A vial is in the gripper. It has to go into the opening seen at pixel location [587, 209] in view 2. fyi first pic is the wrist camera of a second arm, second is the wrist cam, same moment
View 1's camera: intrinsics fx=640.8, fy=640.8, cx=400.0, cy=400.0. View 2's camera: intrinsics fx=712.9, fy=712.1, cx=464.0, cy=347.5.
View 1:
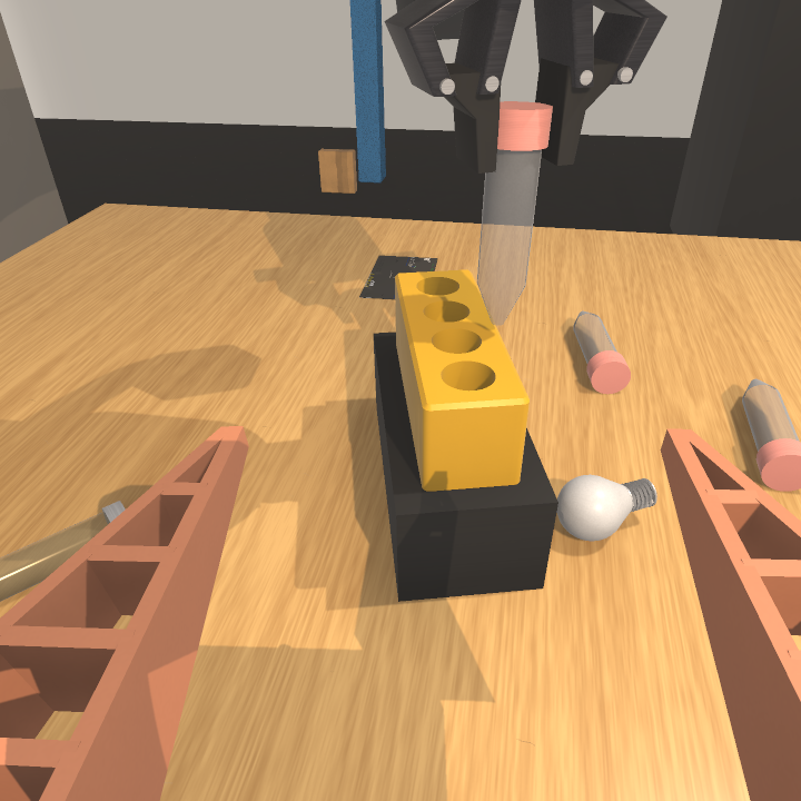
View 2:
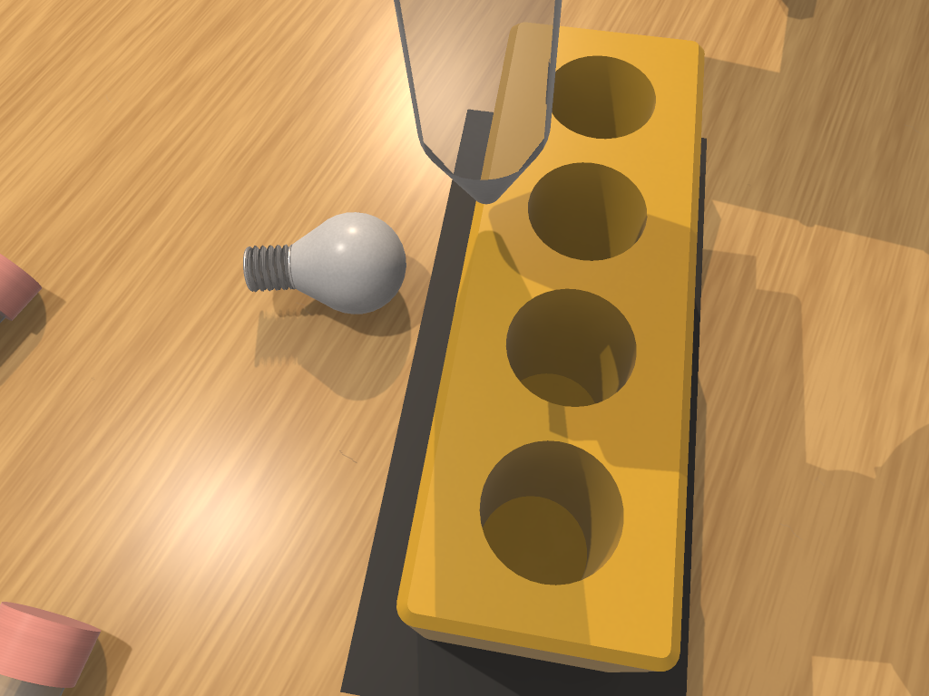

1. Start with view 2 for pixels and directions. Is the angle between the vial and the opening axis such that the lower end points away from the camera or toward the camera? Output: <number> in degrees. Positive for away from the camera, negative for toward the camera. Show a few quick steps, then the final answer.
If it were straight, the vial would be seen about 37° from end-on
It's seen about 34° from end-on
Its back end leans 37 - 34 = 3° toward the camera, so its lower end points away from the camera
Answer: +3
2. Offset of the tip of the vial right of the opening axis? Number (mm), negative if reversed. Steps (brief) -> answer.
Lower end at (486, 191), opening at (587, 209)
Gap along the axis ≈ 5.5 mm
Pushed straight in, it lands at (486, 210)
Its miss has a component of 100.2 px left
Scale that way ≈ 5.61 px/mm
Offset = 100.2 / 5.61 = 17.9 mm
Answer: -17.9
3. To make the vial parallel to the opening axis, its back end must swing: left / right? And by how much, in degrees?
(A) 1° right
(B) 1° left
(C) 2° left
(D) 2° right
D
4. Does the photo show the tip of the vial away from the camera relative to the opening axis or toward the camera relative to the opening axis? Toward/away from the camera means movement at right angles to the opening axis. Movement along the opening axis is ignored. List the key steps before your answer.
View 2: lower end at (486, 191), opening at (587, 209)
View 1: lower end at (497, 323), opening at (456, 340)
Let g be the gap along the axis, d the offset away from view 2's camera, and s the offset to the right in view 2
s ≈ -17.9 mm
In view 2 it looks -0.6 mm out along the axis: 0.6 g + 0.8 d + 0.09 s = -0.6
In view 1 it looks 8.0 mm out along the axis: 0.87 g - 0.49 d - 0.1 s = 8.0
Solving: g = 5.5 mm, d = -2.9 mm
Answer: Toward
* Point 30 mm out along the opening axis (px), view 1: (459, 274)
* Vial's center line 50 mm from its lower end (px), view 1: (509, 203)
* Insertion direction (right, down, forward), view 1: [0.01, 0.82, 0.58]
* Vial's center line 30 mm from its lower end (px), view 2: (480, 63)
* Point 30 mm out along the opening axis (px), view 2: (618, 83)
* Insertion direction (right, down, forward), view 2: [0.01, 0.42, 0.91]
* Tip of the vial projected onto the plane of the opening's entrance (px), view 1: (496, 334)
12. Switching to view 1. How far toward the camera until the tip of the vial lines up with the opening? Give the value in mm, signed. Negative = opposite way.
+7.0
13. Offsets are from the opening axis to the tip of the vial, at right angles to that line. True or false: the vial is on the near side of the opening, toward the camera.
False
